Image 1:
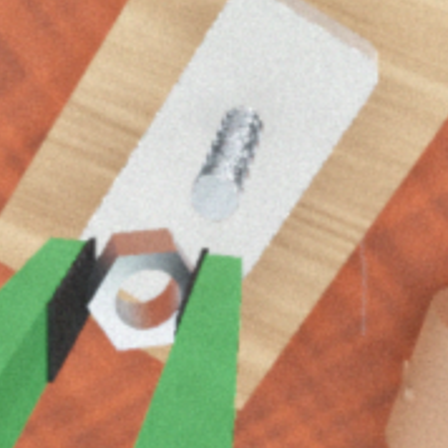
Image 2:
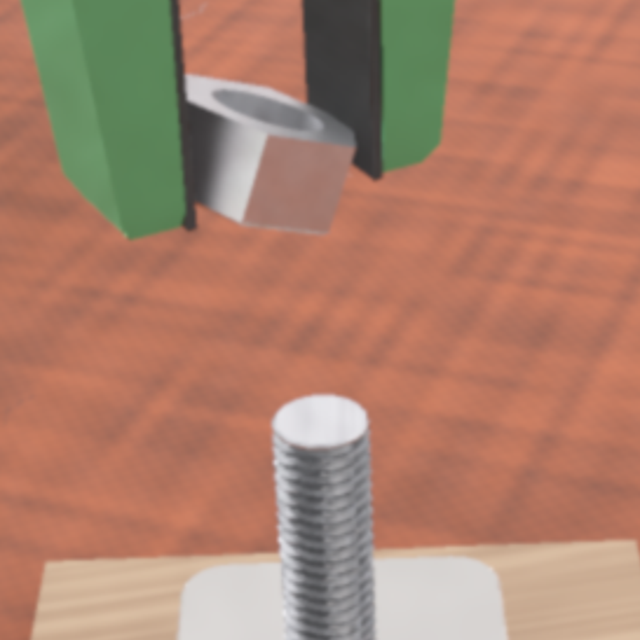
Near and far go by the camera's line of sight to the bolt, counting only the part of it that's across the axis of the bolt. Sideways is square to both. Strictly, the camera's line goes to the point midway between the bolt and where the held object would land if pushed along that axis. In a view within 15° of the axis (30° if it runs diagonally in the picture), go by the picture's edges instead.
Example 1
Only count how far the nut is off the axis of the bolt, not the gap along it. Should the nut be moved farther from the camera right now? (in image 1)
No
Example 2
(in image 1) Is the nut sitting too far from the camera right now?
Yes
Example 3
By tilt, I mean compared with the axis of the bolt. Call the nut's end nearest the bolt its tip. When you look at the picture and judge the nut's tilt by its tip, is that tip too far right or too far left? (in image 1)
The tip is too far left.
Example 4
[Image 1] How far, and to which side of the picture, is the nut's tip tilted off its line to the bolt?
20° to the left
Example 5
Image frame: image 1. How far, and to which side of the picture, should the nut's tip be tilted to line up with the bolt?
20° to the right
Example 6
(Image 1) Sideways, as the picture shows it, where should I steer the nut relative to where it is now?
Further right
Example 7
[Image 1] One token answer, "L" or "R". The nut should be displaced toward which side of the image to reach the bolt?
R
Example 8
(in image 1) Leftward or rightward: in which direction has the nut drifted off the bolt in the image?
Leftward
